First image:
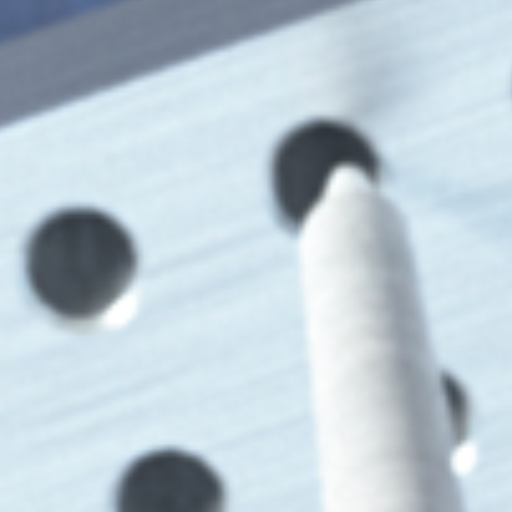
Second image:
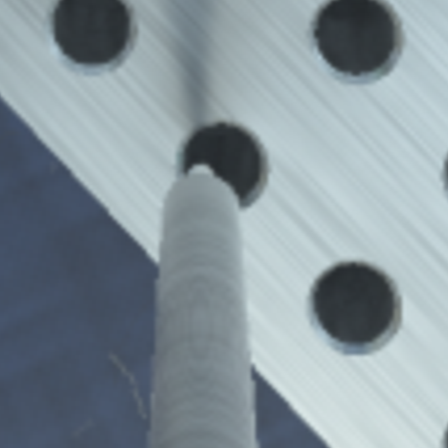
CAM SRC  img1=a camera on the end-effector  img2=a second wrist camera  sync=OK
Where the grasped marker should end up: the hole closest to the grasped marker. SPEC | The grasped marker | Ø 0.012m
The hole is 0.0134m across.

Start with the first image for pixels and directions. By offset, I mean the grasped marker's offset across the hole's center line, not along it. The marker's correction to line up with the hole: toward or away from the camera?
Away

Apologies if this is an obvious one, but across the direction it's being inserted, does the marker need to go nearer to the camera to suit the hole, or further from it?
further

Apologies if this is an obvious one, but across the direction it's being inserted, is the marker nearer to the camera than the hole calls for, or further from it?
nearer

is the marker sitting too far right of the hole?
yes

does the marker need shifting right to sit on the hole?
no

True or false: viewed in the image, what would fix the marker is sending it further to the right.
False

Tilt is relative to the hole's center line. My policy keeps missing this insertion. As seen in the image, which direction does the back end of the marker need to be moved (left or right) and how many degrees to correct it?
Left, 3 degrees
